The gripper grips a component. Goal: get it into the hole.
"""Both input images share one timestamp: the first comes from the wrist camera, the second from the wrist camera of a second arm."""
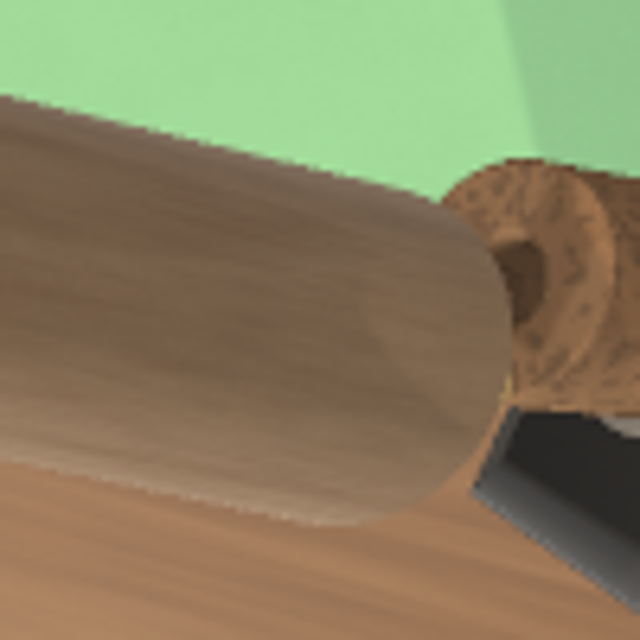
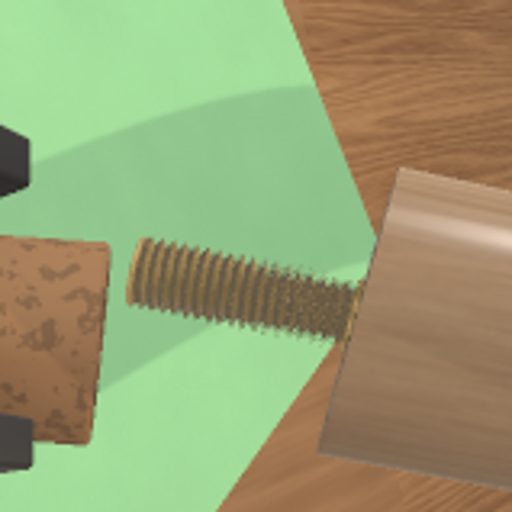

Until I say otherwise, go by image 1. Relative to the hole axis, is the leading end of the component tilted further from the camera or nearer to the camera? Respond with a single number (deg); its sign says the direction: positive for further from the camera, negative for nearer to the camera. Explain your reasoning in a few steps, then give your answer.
If it were straight, the component would be seen about 37° from end-on
It's seen about 27° from end-on
Its back end leans 37 - 27 = 10° nearer to the camera, so its leading end points further from the camera
Answer: 10
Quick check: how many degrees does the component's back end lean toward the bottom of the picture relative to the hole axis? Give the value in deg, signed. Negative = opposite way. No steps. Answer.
-3
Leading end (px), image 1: [473, 385]
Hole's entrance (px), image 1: [500, 281]
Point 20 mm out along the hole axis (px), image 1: [315, 254]
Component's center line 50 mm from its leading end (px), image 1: [80, 297]
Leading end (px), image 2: [134, 270]
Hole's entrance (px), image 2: [100, 346]
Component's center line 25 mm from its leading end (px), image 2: [438, 332]
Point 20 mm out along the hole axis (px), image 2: [330, 364]
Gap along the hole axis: 2.2 mm
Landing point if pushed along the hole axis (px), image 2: [107, 268]
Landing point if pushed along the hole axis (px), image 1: [493, 387]
